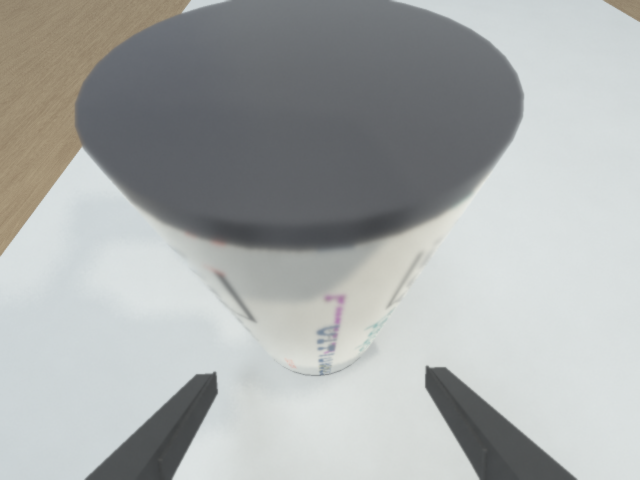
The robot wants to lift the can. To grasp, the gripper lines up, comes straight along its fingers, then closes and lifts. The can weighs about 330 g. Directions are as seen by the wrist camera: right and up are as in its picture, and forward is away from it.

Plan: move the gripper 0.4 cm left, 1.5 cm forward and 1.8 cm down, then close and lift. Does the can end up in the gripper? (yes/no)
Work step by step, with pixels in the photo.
Open fingertips: [222, 403] and [402, 397]
Their height above the table: 0.4 cm
Way in: clear.
Between the pads: nothing. They close 0.9 cm to the side of it.
Answer: no
